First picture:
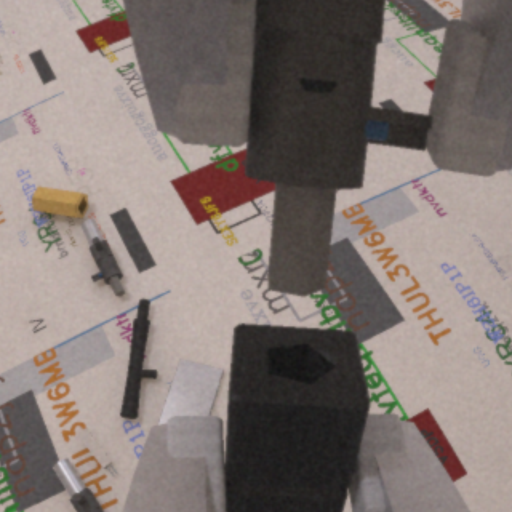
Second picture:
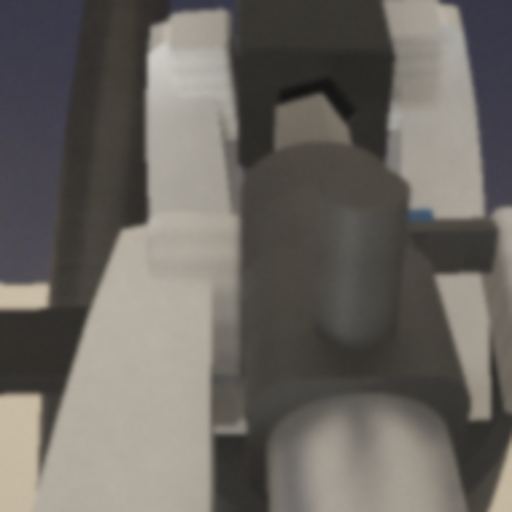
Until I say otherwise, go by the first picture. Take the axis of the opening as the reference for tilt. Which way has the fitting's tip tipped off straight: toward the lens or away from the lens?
Toward the lens, by 10°.
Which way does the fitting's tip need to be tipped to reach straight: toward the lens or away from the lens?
Away from the lens, by 10°.
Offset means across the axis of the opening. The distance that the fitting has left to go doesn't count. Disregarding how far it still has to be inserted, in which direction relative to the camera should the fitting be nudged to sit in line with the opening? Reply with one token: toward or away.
toward
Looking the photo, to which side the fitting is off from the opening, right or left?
Left
